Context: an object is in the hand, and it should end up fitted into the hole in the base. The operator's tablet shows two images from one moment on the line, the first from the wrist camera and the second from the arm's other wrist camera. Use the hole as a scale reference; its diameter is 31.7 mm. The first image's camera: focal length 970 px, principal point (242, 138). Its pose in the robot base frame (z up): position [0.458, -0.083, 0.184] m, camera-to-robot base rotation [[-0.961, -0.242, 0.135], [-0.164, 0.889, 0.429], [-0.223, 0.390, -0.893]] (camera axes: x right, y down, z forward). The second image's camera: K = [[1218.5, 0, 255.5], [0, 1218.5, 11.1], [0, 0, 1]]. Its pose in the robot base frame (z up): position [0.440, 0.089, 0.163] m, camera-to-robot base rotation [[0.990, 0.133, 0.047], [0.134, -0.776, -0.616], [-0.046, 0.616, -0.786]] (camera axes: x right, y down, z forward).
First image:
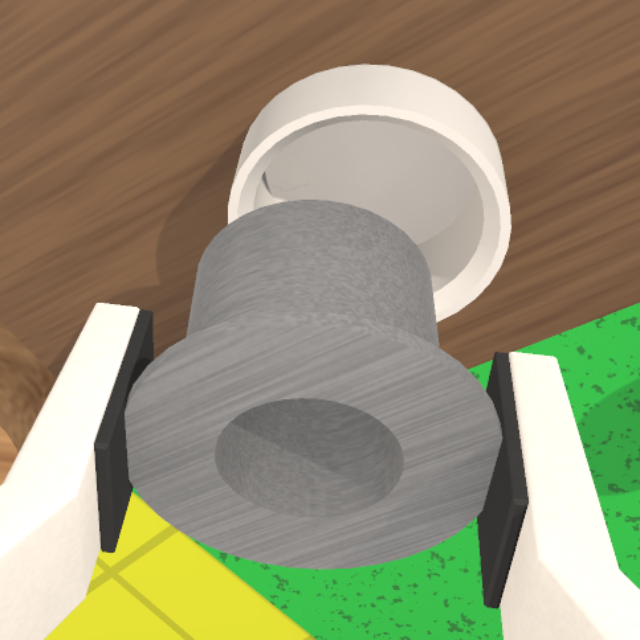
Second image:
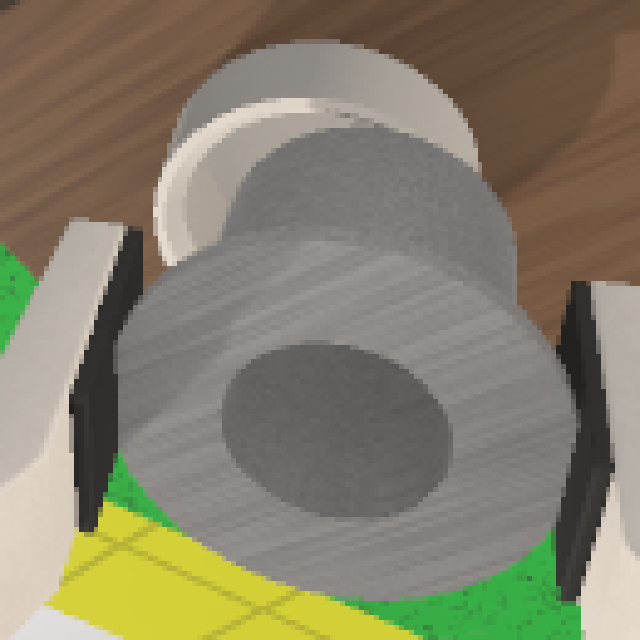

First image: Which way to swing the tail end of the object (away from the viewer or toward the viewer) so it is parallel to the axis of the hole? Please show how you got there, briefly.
If it were straight, the object would be seen about 40° from end-on
It's seen about 44° from end-on
Its tail end leans 44 - 40 = 4° away from the viewer, so its leading end points toward the viewer
Answer: toward
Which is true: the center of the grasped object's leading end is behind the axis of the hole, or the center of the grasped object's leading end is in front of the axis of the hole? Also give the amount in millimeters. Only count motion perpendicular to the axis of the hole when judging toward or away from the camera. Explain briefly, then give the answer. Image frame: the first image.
The first image: leading end at (312, 291), hole at (366, 228)
The second image: leading end at (368, 250), hole at (314, 233)
Let g be the gap along the axis, d the offset away from the first image's camera, and s the offset to the right in the first image
s ≈ -6.4 mm
In the first image it looks 8.9 mm out along the axis: 0.59 g + 0.81 d + 0.03 s = 8.9
In the second image it looks 0.9 mm out along the axis: 0.66 g - 0.75 d + 0.05 s = 0.9
Solving: g = 8.0 mm, d = 5.4 mm
Answer: behind, 5.4 mm
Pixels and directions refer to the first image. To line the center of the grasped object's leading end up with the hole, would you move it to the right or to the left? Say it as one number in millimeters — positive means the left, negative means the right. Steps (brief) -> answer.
Leading end at (312, 291), hole at (366, 228)
Gap along the axis ≈ 8.0 mm
Pushed straight in, it lands at (317, 255)
Its miss has a component of 46.7 px to the left
Scale that way ≈ 7.25 px/mm
Offset = 46.7 / 7.25 = 6.4 mm
Answer: -6.4
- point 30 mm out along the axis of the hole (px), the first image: (358, 387)
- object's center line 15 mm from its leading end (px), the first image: (310, 378)
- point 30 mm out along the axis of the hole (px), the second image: (284, 440)
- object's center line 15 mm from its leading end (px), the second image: (351, 344)
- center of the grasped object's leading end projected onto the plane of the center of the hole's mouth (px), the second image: (372, 203)
